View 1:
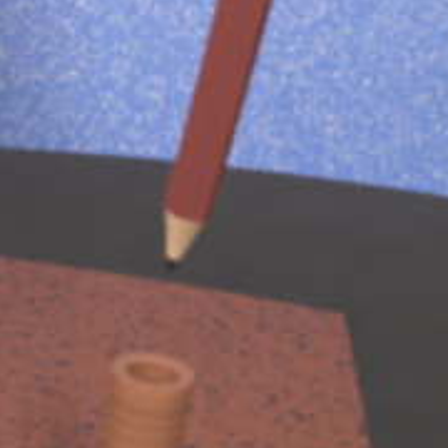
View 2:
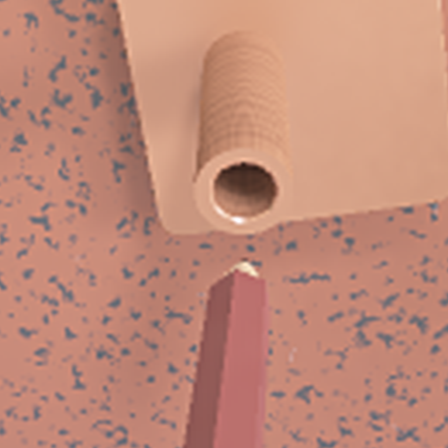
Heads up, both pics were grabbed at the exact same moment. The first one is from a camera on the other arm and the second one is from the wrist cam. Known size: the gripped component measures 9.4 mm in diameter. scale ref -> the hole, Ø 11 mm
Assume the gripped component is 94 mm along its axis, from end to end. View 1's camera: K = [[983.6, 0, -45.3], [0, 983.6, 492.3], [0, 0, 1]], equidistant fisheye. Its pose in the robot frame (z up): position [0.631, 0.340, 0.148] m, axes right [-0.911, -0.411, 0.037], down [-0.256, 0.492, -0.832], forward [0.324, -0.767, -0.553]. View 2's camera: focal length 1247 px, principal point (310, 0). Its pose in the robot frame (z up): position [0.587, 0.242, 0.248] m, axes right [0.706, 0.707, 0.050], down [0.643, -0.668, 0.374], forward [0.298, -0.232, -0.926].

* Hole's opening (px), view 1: (153, 370)
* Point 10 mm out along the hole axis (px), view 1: (160, 325)
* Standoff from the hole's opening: 21.7 mm
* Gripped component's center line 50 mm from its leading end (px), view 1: (239, 22)
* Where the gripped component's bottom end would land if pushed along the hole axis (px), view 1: (155, 372)
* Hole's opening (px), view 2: (244, 192)
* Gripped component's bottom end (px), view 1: (169, 270)
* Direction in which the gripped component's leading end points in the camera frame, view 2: [-0.01, -0.21, 0.98]

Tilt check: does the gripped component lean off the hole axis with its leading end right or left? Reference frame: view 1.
Left

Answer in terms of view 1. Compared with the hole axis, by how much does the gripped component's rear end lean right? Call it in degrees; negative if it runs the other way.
8
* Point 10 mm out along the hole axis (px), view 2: (244, 224)

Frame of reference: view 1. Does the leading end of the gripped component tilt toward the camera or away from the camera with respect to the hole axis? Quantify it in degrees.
Away, 7°

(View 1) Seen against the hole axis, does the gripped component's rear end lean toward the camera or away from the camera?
Toward
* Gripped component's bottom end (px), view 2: (244, 261)
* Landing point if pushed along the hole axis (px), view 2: (244, 188)

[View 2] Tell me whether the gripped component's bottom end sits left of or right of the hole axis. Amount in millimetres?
0.0 mm

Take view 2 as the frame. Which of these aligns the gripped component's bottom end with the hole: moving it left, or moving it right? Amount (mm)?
0.0 mm
